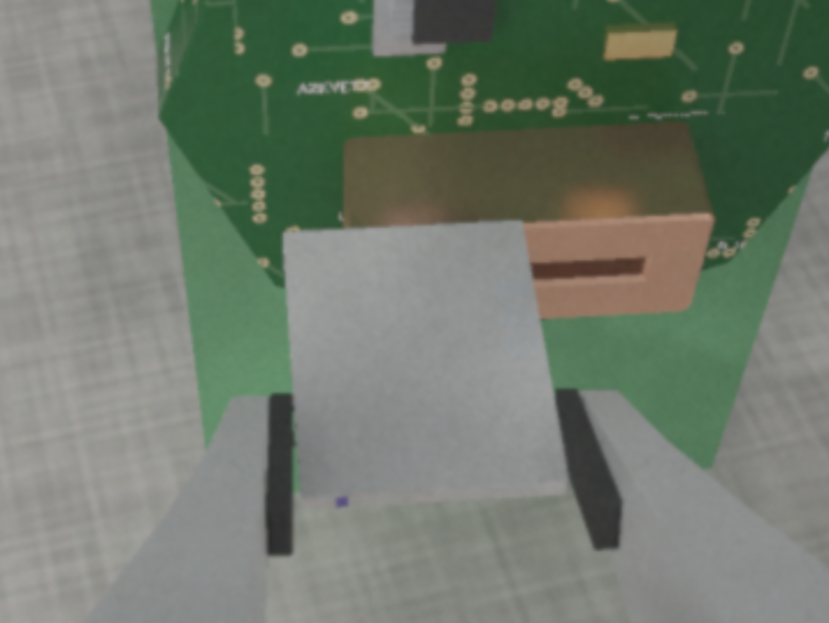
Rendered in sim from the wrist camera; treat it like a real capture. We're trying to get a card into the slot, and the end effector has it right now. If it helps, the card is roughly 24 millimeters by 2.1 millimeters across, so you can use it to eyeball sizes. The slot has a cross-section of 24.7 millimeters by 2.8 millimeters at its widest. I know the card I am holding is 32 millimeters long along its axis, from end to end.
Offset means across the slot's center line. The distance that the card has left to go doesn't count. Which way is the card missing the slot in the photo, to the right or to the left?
It's missing it to the left.
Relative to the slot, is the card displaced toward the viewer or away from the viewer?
Toward the viewer
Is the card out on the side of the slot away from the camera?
No
